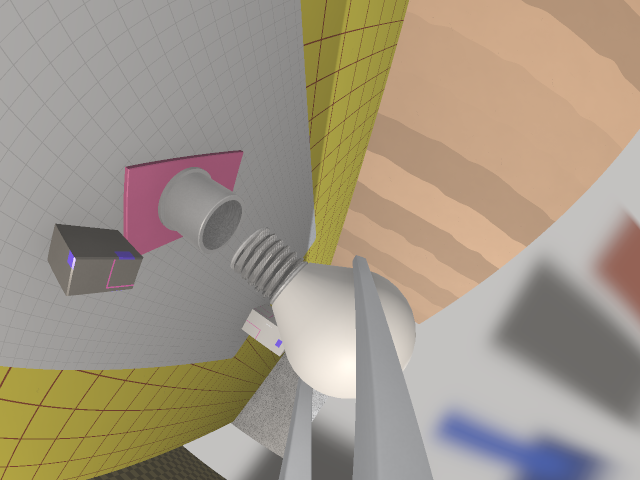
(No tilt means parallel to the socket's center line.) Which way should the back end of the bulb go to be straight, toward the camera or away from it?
Toward the camera, by 7°.
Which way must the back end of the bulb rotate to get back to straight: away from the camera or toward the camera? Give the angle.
Toward the camera, 7°
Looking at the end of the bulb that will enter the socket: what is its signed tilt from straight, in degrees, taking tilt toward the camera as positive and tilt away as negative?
7°
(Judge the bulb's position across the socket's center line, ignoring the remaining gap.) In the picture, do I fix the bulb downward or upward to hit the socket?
Fix it upward in the picture.
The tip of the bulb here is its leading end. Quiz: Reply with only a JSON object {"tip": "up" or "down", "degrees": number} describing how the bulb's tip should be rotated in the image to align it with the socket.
{"tip": "down", "degrees": 8}
